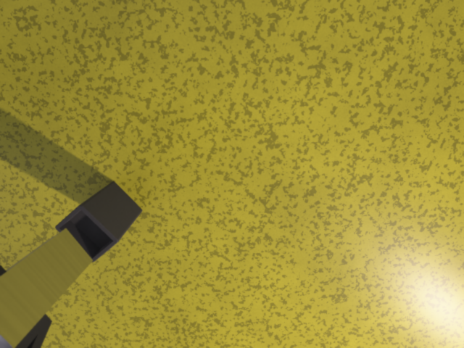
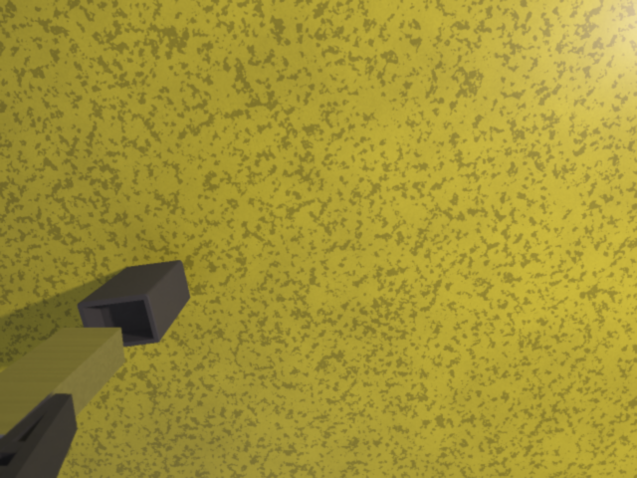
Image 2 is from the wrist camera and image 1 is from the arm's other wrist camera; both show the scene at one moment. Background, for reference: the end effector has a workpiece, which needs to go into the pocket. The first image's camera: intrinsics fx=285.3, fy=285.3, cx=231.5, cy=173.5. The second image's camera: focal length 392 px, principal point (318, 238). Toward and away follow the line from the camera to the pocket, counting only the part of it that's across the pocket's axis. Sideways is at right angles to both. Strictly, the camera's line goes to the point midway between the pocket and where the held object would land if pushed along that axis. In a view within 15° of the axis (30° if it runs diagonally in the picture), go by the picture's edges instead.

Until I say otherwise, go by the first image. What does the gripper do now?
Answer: Twist the workpiece 7.3 degrees counterclockwise, as seen from its rear end. Then guide it straight in.
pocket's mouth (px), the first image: (86, 234)
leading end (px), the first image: (69, 251)
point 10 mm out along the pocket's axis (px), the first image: (75, 245)
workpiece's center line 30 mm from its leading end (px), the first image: (16, 297)
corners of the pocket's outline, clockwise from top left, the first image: (59, 228), (80, 209), (113, 241), (92, 258)
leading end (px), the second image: (94, 344)
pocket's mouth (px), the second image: (118, 323)
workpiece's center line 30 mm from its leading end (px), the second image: (22, 409)
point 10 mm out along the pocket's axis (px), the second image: (104, 338)
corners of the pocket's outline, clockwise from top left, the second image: (82, 307), (143, 299), (154, 338), (94, 346)
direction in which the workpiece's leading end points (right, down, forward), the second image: [0.00, -0.23, 0.97]
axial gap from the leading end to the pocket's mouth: 15.6 mm
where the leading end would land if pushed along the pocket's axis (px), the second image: (118, 321)
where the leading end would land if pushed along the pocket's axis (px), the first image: (87, 233)
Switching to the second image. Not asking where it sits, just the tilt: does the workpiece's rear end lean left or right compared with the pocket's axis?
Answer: left
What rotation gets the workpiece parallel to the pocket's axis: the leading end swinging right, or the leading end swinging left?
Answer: left
